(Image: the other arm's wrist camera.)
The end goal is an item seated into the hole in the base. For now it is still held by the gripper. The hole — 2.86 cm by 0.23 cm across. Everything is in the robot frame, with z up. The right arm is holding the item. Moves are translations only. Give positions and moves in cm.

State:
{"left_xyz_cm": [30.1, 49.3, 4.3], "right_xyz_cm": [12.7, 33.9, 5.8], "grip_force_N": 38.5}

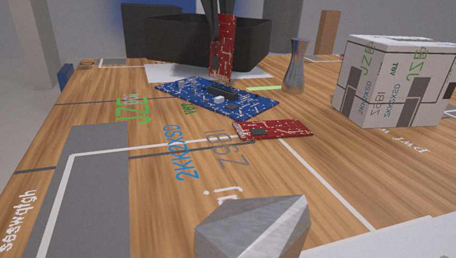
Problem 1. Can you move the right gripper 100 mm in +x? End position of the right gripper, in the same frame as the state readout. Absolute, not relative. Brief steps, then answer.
Now at [12.7, 33.9, 5.8]
Move by [10.0, 0.0, 0.0]
x: 12.7 + 10.0 = 22.7
y: 33.9 + 0.0 = 33.9
z: 5.8 + 0.0 = 5.8
Final answer: [22.7, 33.9, 5.8]
